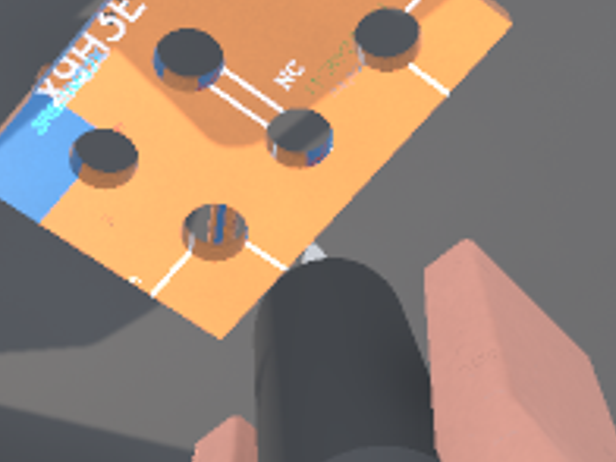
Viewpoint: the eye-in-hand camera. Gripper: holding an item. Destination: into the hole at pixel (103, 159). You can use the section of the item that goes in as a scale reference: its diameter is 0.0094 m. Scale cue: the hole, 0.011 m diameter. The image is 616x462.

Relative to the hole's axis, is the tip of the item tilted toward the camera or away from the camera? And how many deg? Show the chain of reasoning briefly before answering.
If it were straight, the item would be seen about 33° from end-on
It's seen about 14° from end-on
Its rear end leans 33 - 14 = 19° toward the camera, so its tip points away from the camera
So: away, 19°
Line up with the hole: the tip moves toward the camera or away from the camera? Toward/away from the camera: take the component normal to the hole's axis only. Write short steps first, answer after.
Tip at [312, 250], hole at [103, 159]
Gap along the axis ≈ 37.8 mm
Pushed straight in, it lands at [312, 119]
Its miss has a component of 64.8 px toward the camera
Scale that way ≈ 5.6 px/mm
Offset = 64.8 / 5.6 = 11.6 mm
So: away
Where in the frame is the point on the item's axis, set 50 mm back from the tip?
[339, 378]
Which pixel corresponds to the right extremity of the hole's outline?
[138, 163]
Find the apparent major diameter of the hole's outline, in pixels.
70 px
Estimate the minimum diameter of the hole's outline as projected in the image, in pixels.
60 px
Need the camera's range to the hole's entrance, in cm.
22.8 cm
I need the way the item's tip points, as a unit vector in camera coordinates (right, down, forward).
[-0.12, -0.03, 0.99]
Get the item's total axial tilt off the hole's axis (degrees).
19°
